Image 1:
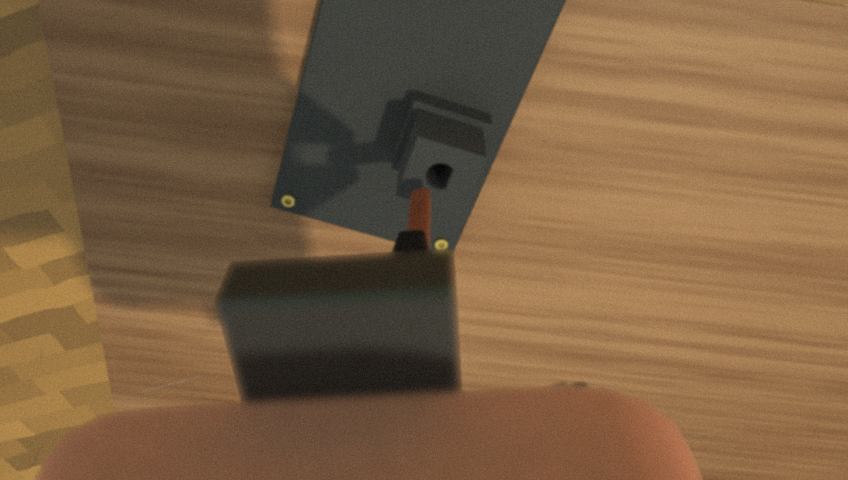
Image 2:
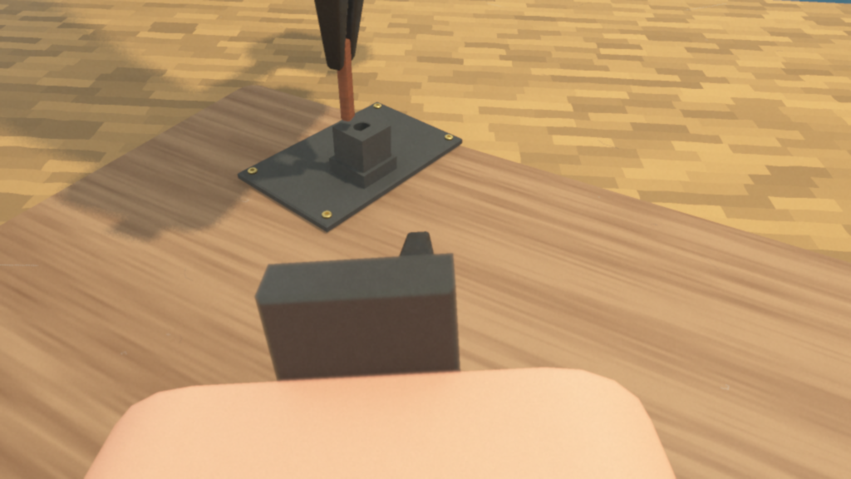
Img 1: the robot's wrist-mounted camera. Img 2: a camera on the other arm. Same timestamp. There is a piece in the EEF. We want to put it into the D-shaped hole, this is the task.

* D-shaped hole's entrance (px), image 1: (440, 176)
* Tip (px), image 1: (422, 198)
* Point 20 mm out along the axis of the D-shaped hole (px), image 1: (440, 216)
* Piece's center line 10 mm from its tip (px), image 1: (421, 219)
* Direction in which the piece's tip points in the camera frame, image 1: [0.03, -0.58, 0.81]
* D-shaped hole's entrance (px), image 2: (361, 126)
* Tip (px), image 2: (348, 117)
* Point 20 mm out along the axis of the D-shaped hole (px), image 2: (360, 87)
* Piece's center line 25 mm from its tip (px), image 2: (344, 67)
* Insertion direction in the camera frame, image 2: [-0.03, 0.76, 0.65]
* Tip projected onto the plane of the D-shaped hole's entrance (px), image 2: (349, 127)
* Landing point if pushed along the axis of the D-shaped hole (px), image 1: (423, 188)
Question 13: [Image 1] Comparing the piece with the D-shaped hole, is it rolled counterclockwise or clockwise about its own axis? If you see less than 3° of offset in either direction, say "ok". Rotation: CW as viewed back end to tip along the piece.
Counterclockwise
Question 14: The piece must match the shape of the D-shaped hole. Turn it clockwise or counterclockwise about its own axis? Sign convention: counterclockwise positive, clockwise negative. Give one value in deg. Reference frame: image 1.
-22
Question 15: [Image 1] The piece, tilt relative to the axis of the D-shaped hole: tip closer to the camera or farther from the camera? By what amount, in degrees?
Closer, 1°
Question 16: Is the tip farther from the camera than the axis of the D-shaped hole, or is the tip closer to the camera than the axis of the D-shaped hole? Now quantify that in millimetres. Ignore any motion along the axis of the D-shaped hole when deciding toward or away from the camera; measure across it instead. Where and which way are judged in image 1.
Farther, 3.9 mm
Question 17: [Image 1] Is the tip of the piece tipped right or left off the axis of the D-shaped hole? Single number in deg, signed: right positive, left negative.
0
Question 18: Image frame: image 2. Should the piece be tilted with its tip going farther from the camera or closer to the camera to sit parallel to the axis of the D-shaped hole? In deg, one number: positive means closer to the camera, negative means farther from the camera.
0
